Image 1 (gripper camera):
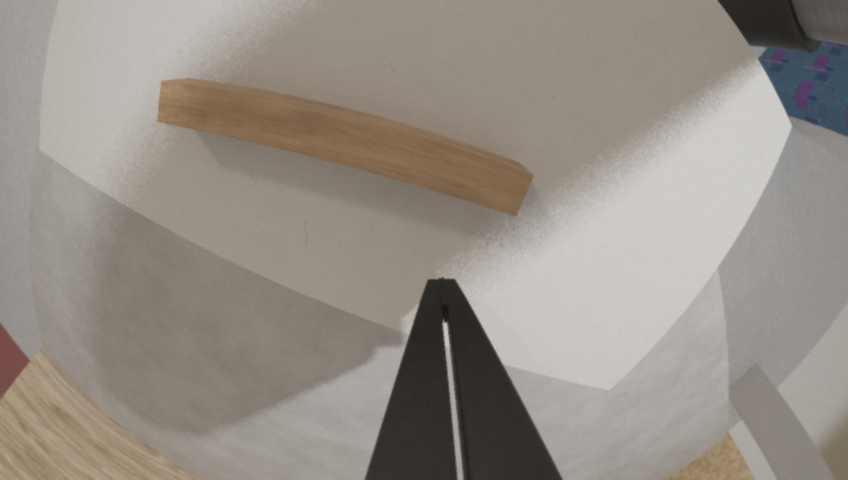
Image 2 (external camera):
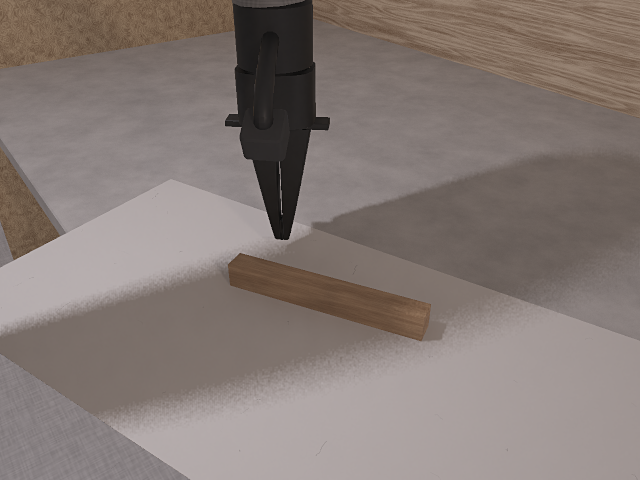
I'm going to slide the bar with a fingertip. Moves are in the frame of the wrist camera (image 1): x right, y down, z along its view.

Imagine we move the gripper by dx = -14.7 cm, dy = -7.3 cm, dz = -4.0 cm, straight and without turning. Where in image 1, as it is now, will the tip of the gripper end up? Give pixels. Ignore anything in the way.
(167, 150)

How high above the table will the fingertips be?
1.7 cm

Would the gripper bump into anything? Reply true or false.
false

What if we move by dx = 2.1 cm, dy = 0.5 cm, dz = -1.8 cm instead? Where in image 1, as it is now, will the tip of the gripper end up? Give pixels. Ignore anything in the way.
(485, 301)

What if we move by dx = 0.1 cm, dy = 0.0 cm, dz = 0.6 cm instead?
(442, 284)

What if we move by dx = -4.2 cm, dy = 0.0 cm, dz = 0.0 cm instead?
(363, 285)

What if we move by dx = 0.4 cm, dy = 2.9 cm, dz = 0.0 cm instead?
(448, 338)

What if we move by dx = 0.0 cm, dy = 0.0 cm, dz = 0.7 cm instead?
(440, 284)

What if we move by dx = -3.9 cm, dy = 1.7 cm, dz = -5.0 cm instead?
(350, 343)
